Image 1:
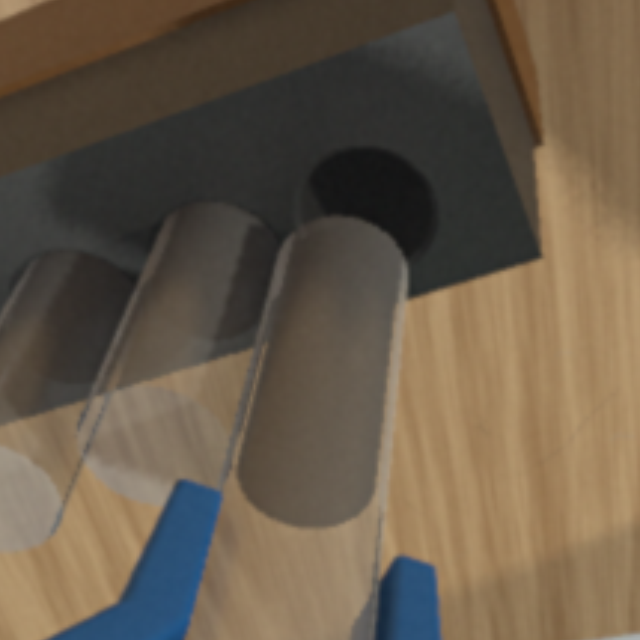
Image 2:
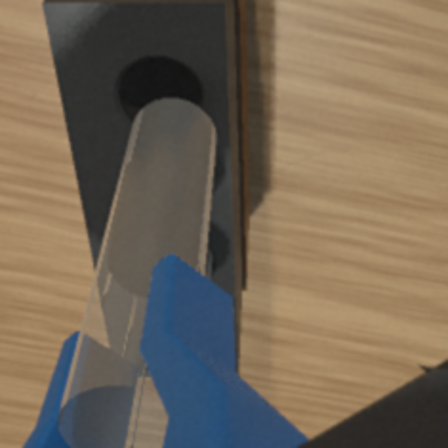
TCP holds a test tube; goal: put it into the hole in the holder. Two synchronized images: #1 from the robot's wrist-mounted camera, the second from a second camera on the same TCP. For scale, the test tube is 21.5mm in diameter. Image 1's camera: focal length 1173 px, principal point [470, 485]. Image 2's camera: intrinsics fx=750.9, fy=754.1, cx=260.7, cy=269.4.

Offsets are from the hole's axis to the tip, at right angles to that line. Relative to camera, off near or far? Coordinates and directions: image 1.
Far

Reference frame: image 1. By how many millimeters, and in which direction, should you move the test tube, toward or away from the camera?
6.3 mm toward the camera

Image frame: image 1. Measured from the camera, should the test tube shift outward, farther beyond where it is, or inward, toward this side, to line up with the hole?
Inward

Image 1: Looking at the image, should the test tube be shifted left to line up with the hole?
No
